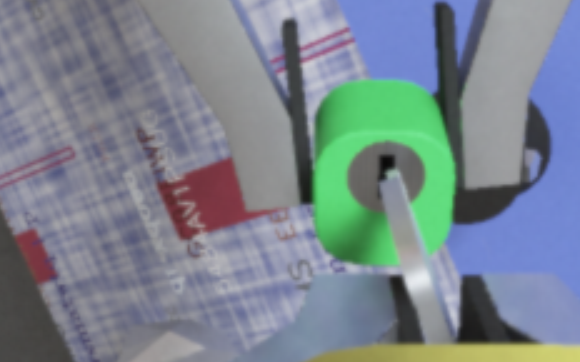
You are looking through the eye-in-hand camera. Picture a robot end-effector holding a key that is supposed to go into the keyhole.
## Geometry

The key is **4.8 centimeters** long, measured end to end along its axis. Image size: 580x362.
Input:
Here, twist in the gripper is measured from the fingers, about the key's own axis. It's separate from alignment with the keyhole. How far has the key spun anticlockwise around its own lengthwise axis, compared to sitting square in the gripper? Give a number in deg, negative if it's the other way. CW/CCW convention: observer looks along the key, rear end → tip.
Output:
21

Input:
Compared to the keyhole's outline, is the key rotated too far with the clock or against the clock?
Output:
against

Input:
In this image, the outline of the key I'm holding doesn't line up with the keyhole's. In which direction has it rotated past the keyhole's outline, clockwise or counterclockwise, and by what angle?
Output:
Counterclockwise, 21°.

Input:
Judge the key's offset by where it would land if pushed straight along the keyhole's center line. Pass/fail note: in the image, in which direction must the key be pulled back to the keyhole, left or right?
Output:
Left

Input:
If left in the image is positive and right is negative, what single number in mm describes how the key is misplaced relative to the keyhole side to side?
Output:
-1.6 mm

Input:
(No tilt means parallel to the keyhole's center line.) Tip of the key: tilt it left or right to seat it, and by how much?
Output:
Right by 3°
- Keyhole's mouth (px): [386, 177]
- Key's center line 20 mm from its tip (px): [413, 241]
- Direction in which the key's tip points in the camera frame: [-0.05, -0.55, 0.83]
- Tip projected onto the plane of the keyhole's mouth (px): [395, 174]
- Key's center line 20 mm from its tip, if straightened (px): [405, 242]
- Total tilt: 3°
